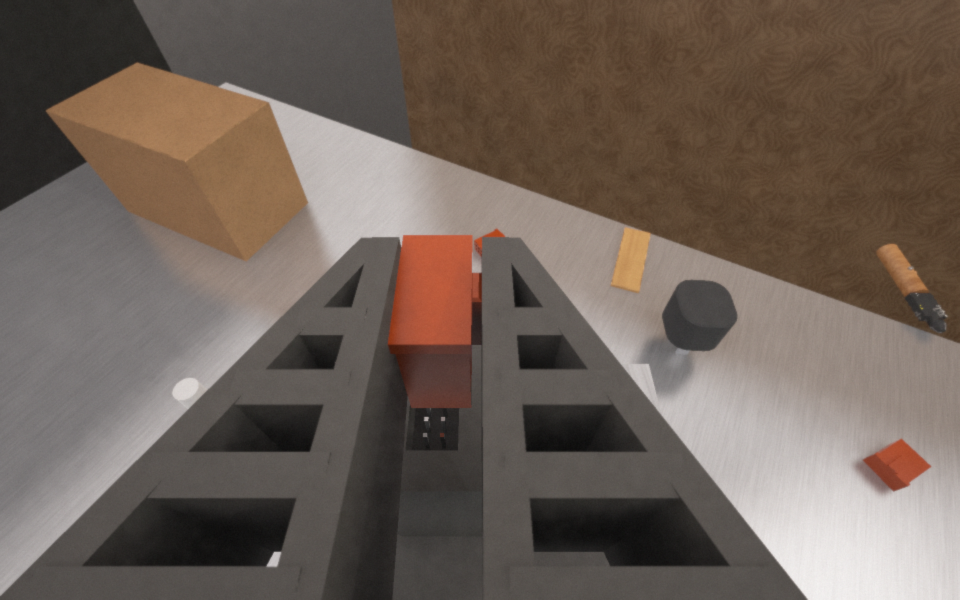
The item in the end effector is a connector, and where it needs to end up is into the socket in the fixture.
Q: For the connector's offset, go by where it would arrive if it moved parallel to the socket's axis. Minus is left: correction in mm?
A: -2.7 mm

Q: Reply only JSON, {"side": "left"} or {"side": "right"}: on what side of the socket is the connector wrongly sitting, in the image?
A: {"side": "right"}
